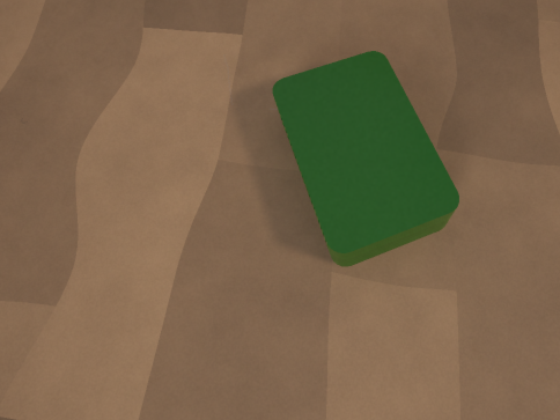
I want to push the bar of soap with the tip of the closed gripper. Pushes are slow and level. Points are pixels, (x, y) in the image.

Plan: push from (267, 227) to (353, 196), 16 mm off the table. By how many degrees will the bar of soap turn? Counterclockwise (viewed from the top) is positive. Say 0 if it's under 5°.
10
